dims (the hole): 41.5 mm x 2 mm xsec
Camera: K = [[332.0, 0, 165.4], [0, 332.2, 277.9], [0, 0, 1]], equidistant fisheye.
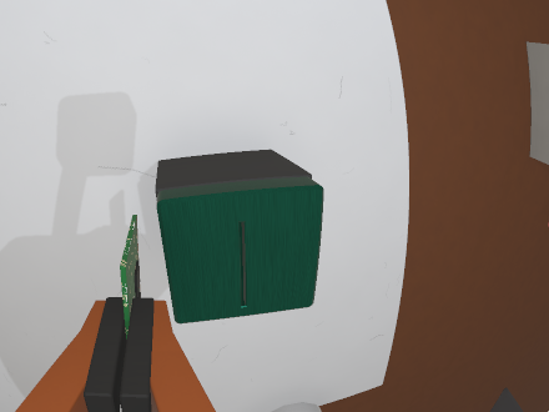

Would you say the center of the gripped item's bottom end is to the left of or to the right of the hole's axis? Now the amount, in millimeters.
left, 44 mm

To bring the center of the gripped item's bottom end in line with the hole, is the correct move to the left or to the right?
right

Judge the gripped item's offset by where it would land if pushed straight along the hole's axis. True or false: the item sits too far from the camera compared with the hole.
False

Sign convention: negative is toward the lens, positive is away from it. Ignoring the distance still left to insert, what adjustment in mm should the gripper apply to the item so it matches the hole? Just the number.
11

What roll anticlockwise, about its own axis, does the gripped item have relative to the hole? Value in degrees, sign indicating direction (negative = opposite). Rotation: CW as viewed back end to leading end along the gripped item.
-7.9

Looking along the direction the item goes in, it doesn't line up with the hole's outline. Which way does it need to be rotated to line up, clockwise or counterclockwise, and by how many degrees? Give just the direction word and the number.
counterclockwise 7.9

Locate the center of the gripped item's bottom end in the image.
[137, 261]

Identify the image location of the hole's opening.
[243, 267]

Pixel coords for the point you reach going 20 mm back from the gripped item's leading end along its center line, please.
[132, 288]

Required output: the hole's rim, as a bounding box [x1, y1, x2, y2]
[239, 222, 245, 306]

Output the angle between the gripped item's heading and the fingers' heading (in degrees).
0.0 deg

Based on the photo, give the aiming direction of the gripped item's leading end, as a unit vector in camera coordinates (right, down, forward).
[0.00, -0.52, 0.85]

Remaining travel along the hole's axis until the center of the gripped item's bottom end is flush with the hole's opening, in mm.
2 mm

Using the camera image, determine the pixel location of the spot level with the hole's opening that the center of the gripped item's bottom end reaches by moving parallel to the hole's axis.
[137, 259]

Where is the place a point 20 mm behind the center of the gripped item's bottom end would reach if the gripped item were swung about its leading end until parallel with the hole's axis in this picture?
[132, 288]
